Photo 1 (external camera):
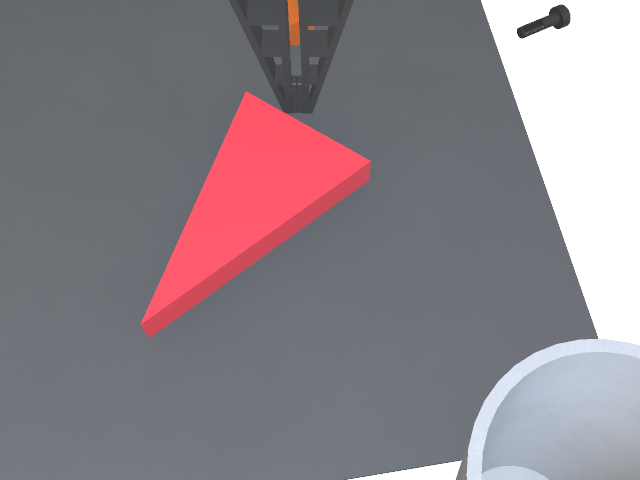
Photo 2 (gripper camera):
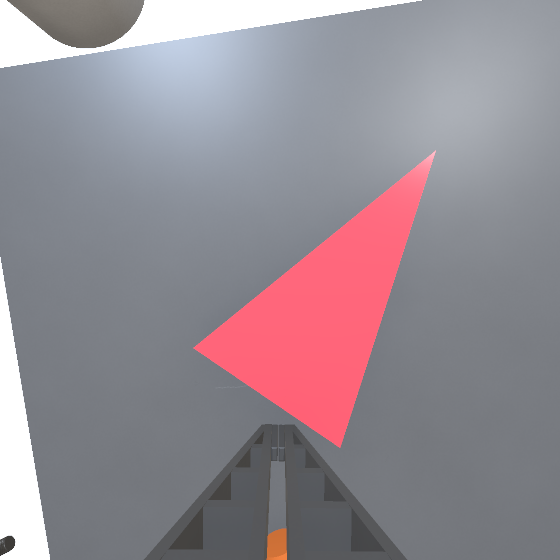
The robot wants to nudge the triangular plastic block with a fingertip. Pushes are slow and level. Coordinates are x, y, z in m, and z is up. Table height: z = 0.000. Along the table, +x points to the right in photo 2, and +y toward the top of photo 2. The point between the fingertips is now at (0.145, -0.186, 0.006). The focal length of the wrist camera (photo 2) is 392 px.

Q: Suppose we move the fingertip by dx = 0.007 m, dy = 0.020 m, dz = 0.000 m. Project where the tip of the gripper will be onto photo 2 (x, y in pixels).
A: (296, 381)

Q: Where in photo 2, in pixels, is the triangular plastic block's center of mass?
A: (320, 313)

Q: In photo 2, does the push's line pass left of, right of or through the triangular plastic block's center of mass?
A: Through it

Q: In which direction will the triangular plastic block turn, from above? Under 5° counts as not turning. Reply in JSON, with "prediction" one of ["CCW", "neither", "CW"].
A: {"prediction": "neither"}
